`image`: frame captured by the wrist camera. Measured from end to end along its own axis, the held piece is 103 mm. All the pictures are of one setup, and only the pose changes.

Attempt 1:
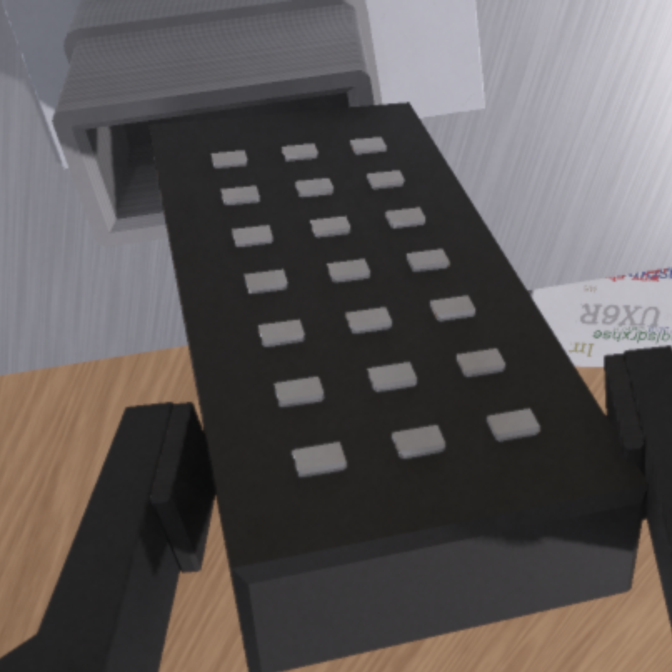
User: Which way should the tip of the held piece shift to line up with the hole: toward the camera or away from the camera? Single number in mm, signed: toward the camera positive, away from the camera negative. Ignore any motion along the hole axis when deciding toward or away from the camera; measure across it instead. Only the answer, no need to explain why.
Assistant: -3.4

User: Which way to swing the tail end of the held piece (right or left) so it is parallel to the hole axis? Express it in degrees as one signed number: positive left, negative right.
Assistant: +8

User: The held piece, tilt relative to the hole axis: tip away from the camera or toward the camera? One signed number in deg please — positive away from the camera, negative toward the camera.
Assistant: +2

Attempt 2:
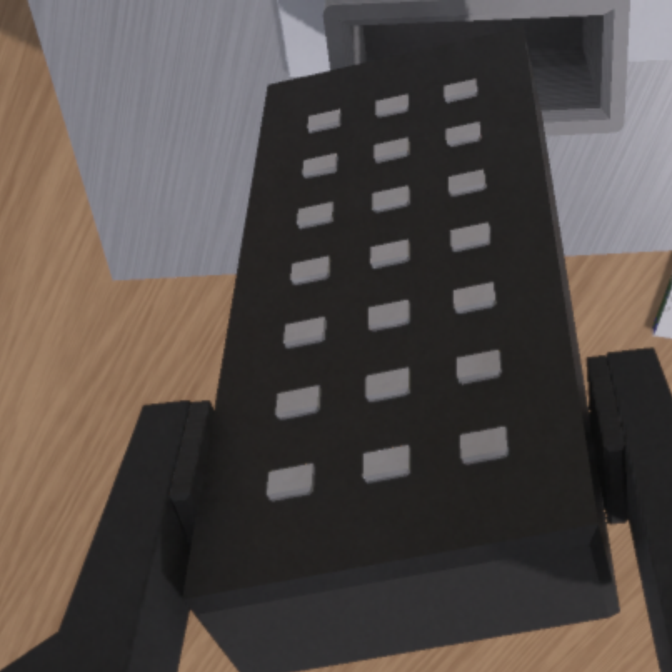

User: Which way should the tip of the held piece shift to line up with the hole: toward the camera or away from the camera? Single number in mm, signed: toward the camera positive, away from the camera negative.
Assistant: -1.4

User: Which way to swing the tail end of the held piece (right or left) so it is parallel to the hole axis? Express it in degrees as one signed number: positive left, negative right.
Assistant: 0

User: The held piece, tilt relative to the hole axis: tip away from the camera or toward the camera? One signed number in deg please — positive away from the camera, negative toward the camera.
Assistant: -6
